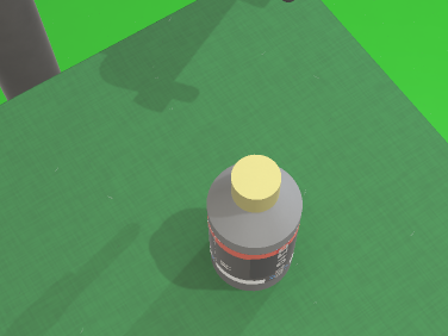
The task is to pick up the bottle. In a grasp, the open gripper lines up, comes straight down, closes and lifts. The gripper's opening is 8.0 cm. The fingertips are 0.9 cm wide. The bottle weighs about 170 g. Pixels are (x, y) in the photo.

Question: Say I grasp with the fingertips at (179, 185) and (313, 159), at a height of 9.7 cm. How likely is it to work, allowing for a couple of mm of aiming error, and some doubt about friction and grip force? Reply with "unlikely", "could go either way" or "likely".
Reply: unlikely
